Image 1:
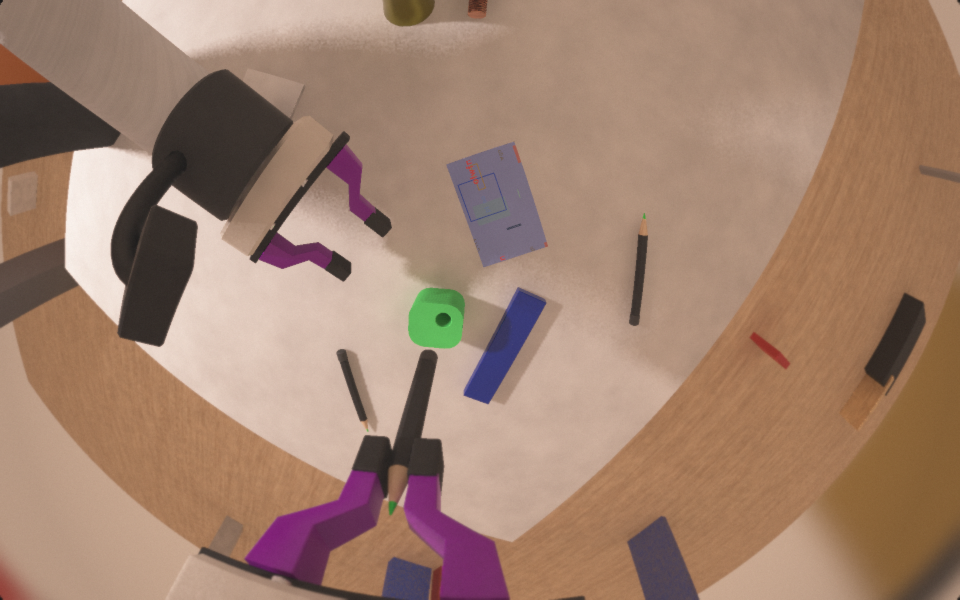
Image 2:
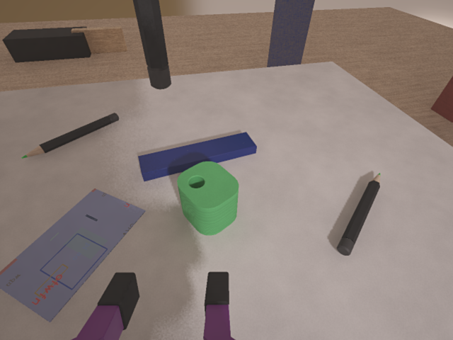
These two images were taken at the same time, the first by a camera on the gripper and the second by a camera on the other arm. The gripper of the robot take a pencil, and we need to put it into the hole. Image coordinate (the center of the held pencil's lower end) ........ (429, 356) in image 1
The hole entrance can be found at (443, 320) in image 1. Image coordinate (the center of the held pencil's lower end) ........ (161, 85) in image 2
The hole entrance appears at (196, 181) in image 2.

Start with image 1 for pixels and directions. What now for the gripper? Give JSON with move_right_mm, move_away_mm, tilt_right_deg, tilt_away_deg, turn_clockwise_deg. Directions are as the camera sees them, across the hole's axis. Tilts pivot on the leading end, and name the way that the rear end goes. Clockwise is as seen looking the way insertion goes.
{"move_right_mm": 3.2, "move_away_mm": 13.4, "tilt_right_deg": 0, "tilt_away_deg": 0, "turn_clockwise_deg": 0}
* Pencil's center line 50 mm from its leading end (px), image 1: (413, 417)
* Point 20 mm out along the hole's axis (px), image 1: (440, 332)
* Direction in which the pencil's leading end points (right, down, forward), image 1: [0.00, -0.36, 0.93]
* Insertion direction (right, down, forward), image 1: [0.00, -0.36, 0.93]
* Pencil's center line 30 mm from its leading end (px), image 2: (147, 11)
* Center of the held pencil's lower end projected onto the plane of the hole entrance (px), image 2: (180, 191)
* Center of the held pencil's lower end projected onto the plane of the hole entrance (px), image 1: (443, 302)
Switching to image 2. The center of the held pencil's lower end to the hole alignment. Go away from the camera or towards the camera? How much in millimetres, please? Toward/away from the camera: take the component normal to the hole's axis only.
Away, 7.2 mm
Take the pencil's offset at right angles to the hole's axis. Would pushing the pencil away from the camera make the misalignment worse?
No
